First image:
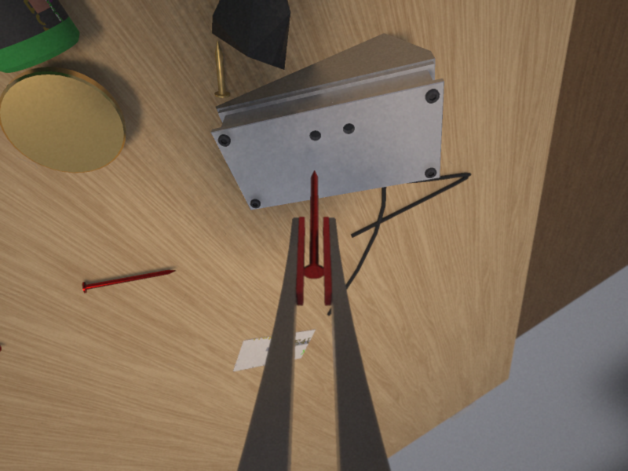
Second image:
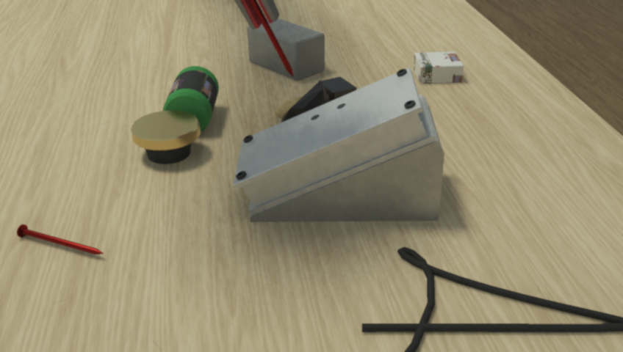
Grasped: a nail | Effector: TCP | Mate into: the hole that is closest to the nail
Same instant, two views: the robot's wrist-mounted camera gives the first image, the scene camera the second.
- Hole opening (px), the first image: (315, 135)
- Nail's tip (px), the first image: (314, 170)
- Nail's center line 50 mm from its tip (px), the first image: (314, 254)
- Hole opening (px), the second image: (315, 117)
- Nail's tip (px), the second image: (293, 76)
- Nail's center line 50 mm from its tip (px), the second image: (254, 2)
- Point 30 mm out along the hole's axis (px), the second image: (293, 76)
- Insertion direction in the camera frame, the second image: [0.43, 0.78, 0.45]
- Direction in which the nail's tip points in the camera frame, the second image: [0.43, 0.78, 0.46]
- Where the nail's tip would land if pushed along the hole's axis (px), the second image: (314, 117)
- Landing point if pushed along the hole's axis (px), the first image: (314, 135)

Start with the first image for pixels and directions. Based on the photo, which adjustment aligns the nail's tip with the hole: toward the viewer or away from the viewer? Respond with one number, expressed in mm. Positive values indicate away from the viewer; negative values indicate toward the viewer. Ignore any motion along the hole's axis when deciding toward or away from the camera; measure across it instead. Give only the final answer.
0

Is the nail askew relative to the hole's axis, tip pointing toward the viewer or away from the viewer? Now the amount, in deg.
0°
